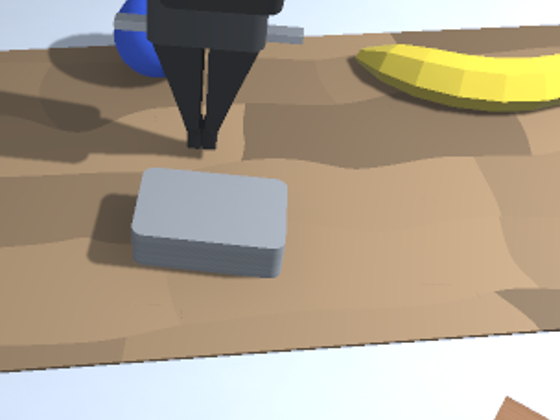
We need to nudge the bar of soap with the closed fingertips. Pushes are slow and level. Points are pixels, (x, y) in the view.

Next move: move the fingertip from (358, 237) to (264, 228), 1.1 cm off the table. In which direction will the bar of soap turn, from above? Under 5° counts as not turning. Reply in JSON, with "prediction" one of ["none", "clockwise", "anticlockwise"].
{"prediction": "none"}
